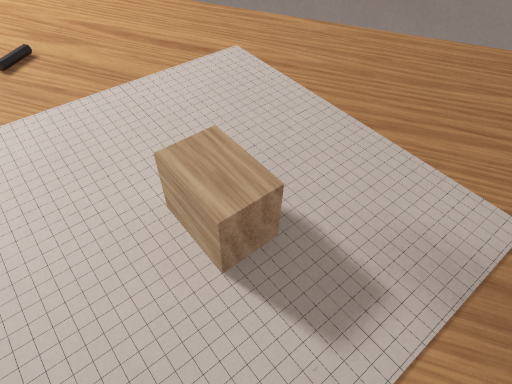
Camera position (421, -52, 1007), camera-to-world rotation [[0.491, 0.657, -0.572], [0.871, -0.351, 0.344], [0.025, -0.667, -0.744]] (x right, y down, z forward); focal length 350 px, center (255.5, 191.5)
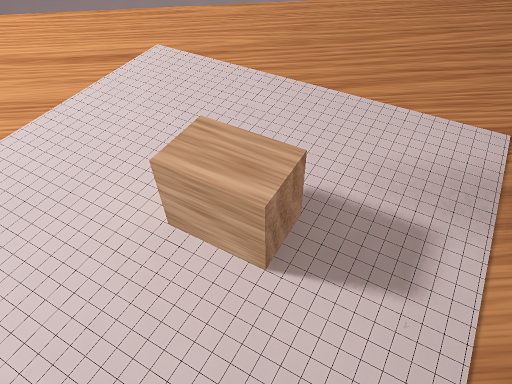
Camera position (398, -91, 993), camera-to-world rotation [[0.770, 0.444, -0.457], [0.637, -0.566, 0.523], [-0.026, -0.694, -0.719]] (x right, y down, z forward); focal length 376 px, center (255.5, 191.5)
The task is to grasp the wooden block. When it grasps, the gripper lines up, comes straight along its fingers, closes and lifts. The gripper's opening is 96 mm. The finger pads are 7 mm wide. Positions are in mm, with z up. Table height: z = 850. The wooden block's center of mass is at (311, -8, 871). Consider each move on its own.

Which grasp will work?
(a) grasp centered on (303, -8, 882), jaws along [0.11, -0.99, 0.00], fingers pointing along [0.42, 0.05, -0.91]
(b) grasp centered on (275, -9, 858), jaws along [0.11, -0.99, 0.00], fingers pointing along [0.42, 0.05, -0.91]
(a)

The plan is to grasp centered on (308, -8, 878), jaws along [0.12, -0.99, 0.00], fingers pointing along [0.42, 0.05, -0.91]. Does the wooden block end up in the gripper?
Yes.

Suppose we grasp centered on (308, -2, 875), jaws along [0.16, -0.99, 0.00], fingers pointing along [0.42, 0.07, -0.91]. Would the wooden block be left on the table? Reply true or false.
false

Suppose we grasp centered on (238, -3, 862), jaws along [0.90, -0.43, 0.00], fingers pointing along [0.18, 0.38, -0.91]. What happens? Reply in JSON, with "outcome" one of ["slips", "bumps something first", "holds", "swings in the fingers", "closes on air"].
{"outcome": "bumps something first"}

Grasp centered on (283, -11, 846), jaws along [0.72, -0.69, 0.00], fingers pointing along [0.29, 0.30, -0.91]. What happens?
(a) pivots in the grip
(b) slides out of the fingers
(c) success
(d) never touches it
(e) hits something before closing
e
